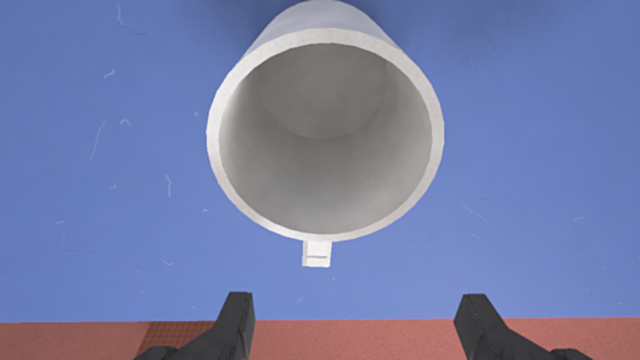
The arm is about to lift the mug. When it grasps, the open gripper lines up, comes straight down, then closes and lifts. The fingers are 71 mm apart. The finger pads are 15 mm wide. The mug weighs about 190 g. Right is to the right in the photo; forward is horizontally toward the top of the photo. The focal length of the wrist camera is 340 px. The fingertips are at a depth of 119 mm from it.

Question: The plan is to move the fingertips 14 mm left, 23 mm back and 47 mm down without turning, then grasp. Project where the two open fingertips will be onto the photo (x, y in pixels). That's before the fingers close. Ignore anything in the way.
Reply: (245, 255) and (387, 257)

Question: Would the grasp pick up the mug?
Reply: No

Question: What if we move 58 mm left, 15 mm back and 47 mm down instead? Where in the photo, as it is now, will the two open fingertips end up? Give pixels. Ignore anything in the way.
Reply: (154, 245) and (300, 246)

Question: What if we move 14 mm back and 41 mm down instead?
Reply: (270, 250) and (420, 252)

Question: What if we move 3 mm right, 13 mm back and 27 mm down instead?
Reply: (274, 273) and (437, 275)

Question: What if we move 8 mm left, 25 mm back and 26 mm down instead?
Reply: (250, 293) and (407, 294)

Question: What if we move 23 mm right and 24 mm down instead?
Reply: (318, 256) and (492, 258)

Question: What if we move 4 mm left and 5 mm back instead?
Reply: (243, 316) and (442, 317)
